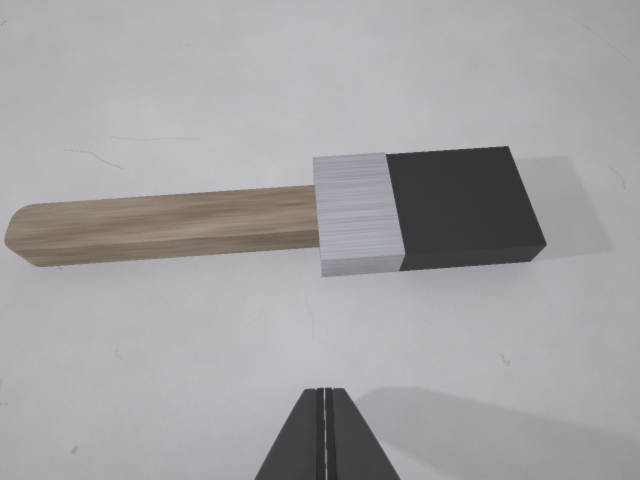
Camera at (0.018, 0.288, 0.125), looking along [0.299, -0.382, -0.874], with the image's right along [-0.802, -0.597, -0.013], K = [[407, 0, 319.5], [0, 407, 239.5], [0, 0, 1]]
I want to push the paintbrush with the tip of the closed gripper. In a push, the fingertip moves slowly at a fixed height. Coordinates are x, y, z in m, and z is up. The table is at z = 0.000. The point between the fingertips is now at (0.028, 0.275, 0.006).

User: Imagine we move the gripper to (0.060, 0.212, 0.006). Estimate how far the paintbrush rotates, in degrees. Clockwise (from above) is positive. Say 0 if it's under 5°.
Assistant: -18

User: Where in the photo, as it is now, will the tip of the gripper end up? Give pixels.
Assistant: (357, 192)

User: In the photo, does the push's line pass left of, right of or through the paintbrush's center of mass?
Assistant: Right of it
